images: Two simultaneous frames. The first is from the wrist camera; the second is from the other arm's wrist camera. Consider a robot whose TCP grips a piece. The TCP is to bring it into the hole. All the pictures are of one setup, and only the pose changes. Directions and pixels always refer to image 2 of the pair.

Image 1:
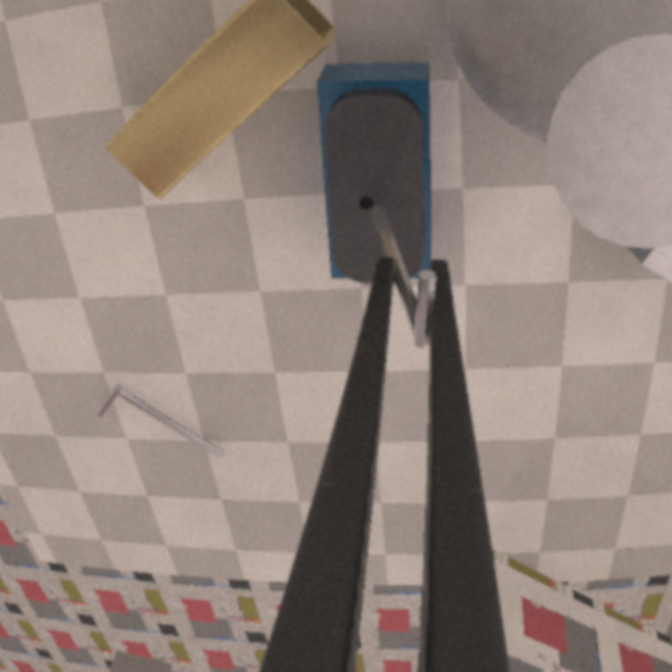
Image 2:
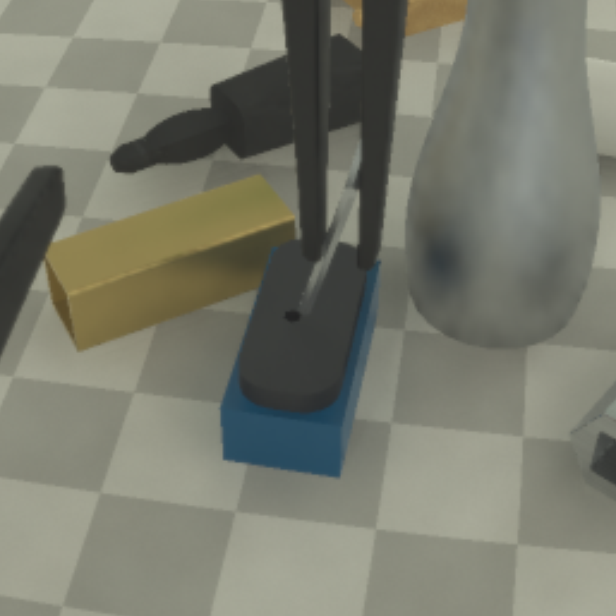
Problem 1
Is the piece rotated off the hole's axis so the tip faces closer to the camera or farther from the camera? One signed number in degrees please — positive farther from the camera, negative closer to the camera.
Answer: 13
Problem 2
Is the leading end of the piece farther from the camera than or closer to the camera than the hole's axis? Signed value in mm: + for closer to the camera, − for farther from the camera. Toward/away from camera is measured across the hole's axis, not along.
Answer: 1
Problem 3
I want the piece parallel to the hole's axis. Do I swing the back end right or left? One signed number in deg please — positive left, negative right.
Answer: 12
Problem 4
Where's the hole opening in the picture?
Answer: (292,316)
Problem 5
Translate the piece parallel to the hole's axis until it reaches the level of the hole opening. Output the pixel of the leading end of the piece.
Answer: (304,319)

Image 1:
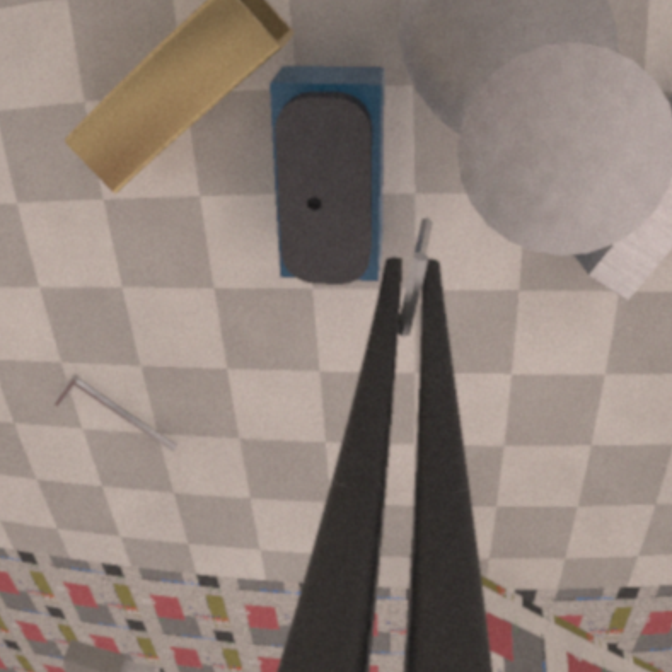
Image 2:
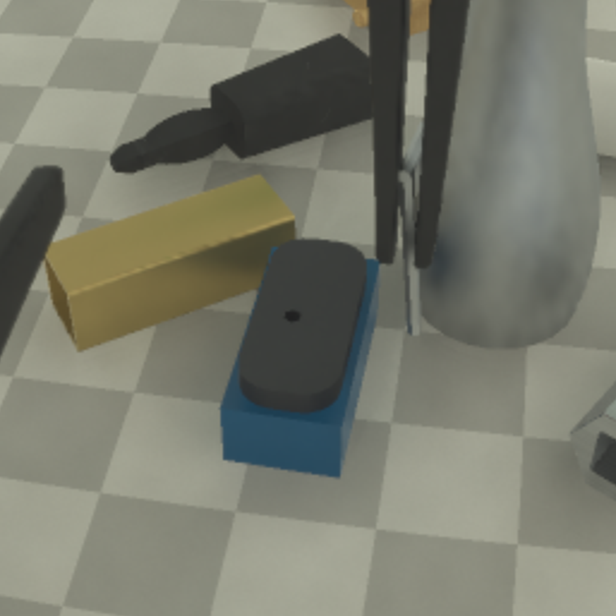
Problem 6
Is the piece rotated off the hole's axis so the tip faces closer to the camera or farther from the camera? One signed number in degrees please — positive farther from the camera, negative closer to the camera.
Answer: 1
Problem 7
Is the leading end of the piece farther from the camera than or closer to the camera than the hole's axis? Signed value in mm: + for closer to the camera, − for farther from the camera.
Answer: 6
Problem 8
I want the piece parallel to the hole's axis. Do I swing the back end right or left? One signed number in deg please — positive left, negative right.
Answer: -5
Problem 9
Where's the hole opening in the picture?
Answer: (292,316)
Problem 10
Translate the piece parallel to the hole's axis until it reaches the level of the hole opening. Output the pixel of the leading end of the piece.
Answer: (413,340)

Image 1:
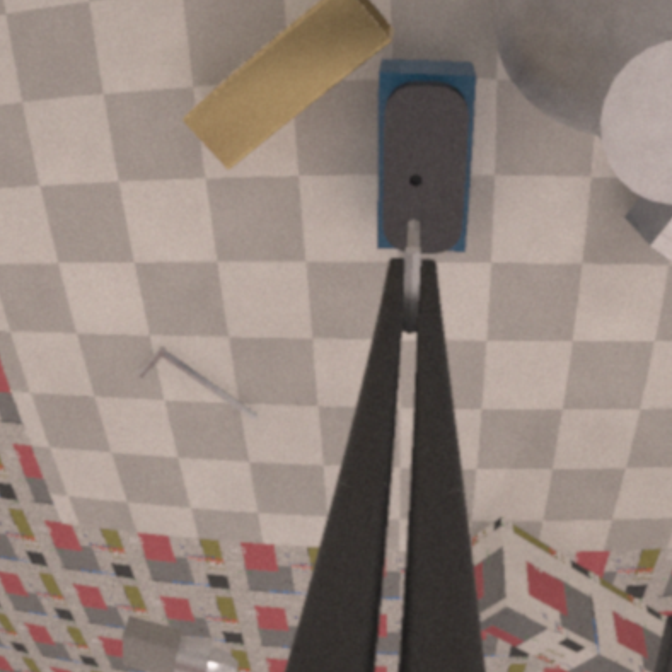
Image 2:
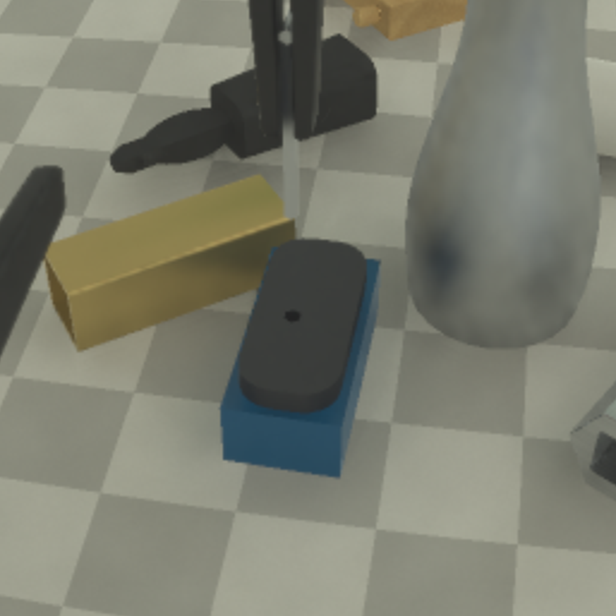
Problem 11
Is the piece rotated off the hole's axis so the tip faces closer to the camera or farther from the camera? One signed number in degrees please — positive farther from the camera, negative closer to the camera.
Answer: 0
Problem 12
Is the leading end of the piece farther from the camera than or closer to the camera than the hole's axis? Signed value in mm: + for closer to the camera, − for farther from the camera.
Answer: 0
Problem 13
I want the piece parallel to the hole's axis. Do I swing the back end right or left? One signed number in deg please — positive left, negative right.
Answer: 0
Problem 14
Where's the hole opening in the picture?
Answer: (292,316)
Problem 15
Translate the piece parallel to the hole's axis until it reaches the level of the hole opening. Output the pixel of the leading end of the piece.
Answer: (292,316)

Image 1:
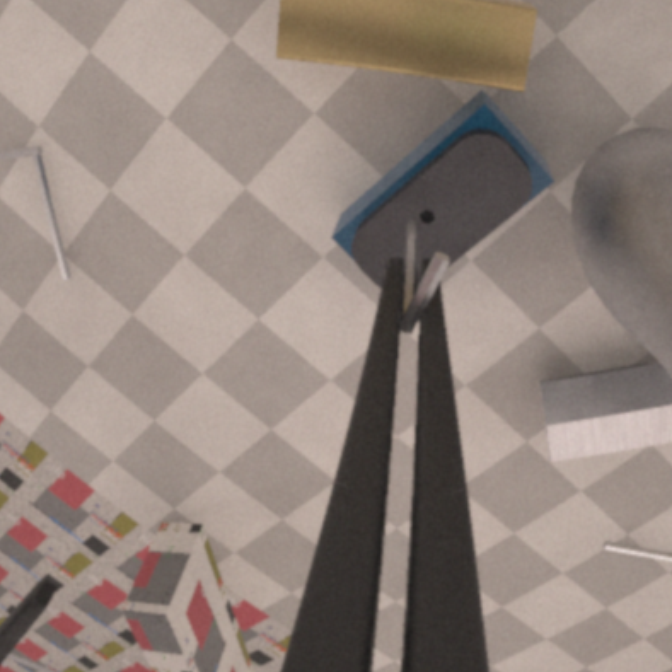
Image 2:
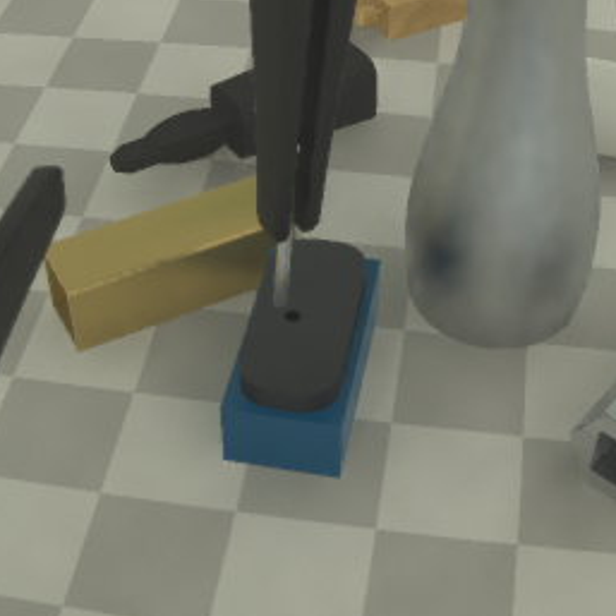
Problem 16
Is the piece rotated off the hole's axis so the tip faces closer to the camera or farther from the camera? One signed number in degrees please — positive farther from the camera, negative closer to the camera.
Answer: 1
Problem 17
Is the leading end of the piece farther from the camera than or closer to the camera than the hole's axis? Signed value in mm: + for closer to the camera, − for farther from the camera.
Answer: 2
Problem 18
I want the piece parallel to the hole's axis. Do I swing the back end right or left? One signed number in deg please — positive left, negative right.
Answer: 4
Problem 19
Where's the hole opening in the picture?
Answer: (292,316)
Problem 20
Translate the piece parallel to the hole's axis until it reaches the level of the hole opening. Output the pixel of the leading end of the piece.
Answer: (280,321)

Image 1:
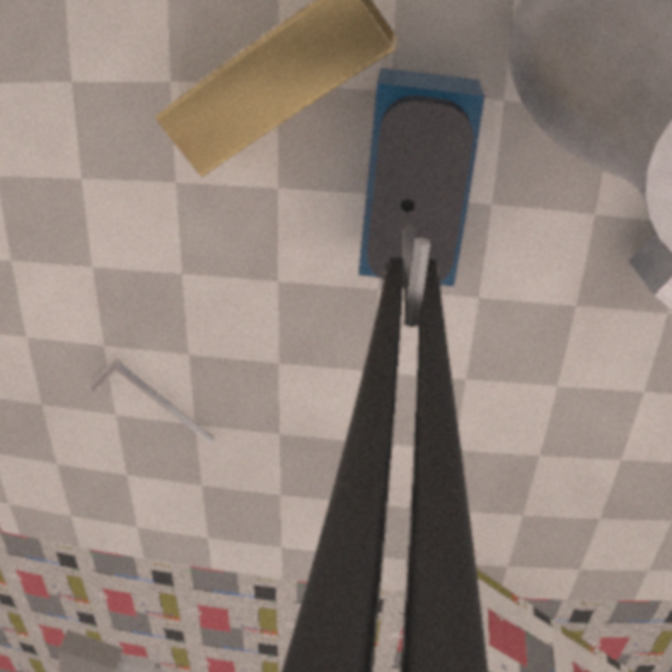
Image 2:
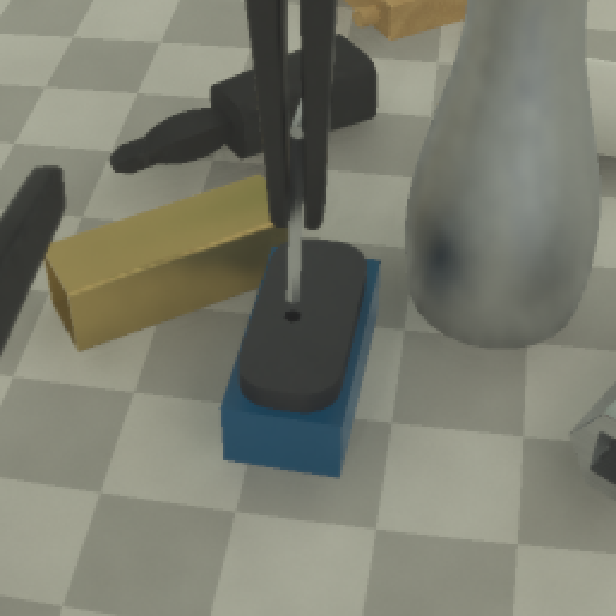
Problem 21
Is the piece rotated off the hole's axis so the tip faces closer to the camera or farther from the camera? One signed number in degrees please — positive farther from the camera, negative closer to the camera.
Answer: -3
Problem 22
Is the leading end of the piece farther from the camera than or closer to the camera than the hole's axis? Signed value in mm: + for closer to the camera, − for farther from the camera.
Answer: 3
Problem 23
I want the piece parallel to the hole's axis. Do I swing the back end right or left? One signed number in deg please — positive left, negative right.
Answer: 2
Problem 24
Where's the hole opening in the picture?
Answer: (292,316)
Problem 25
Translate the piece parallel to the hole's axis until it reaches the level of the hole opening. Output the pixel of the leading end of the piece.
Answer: (293,325)
